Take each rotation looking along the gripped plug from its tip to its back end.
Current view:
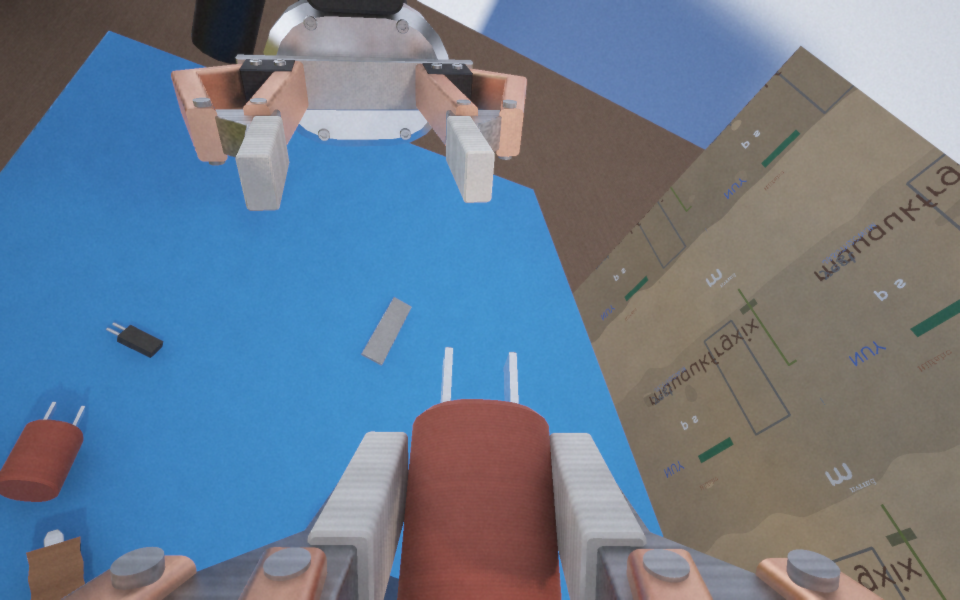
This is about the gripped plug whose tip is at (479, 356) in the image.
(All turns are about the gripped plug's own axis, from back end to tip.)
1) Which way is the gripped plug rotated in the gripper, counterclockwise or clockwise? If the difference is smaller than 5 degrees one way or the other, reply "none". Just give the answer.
counterclockwise
